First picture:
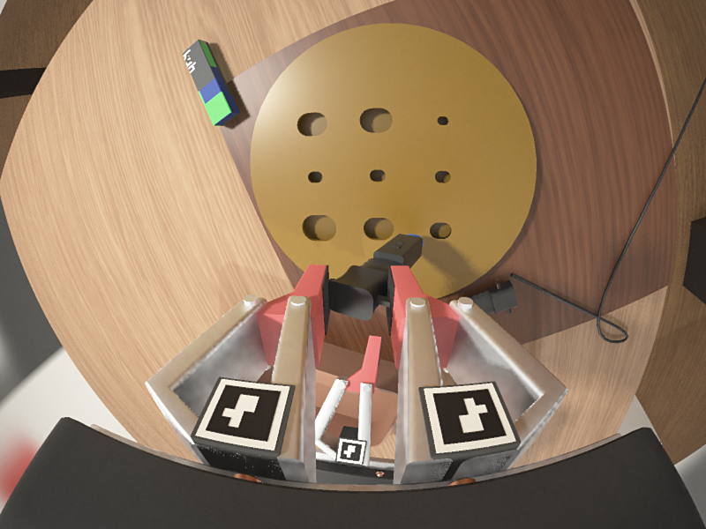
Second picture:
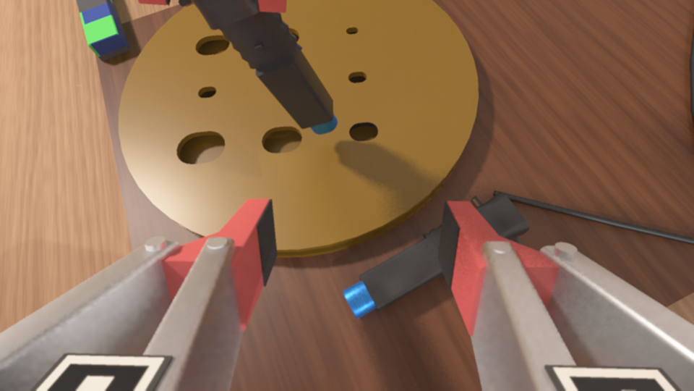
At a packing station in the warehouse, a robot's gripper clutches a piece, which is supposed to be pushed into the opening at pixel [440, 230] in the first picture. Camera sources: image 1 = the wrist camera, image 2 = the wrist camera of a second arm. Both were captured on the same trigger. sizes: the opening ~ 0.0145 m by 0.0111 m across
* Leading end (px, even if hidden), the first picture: (413, 241)
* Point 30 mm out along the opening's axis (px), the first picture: (445, 246)
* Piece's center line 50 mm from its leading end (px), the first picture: (382, 270)
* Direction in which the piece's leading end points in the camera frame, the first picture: [0.48, -0.34, 0.81]
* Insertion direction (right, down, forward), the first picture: [0.19, -0.40, 0.90]
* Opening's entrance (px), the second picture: (363, 131)
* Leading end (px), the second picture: (325, 125)
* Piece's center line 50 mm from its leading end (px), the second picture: (264, 43)
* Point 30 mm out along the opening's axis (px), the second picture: (362, 89)
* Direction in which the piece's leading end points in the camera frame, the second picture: [0.37, 0.40, 0.84]
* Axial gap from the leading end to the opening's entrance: 13 mm
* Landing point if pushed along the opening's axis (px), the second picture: (328, 141)
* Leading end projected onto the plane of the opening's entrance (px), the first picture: (413, 235)
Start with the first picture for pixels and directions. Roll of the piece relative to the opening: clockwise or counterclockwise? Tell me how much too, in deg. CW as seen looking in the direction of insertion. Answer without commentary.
Clockwise, 2 degrees
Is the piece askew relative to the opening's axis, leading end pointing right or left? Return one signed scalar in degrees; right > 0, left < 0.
17
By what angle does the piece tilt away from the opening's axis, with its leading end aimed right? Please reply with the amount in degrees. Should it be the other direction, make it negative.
17
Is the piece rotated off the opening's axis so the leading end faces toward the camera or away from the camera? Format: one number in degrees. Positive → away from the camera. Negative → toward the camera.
6
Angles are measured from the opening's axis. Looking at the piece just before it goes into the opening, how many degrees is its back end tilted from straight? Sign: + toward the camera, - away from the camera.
+6°
